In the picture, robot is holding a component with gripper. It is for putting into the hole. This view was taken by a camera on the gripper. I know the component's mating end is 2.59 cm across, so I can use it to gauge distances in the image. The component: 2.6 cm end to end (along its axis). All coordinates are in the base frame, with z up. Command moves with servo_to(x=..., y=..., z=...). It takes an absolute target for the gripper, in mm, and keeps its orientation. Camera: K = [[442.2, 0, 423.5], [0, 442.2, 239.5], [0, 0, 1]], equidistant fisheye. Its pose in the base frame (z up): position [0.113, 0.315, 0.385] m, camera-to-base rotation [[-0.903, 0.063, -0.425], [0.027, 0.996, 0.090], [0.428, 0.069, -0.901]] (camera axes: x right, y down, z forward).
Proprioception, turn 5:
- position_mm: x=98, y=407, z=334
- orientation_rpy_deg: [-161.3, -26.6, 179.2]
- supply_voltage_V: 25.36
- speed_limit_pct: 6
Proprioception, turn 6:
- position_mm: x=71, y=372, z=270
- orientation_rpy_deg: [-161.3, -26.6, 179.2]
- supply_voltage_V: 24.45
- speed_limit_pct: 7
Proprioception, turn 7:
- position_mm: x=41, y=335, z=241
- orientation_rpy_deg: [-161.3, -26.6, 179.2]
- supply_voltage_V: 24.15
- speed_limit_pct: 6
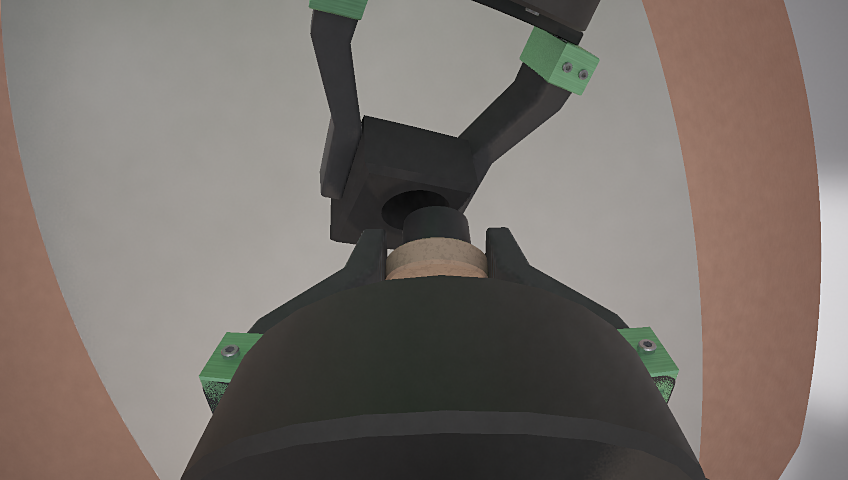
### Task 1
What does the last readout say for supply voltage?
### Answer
24.15 V
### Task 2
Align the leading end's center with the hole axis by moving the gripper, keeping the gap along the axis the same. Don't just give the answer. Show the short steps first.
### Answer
Now at x=41, y=335, z=241
Move by x=7, y=0, z=-3
x: 41 + 7 = 48
y: 335 + 0 = 335
z: 241 - 3 = 238
Final answer: servo_to(x=48, y=335, z=238)
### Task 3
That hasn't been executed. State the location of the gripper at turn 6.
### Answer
x=71, y=372, z=270
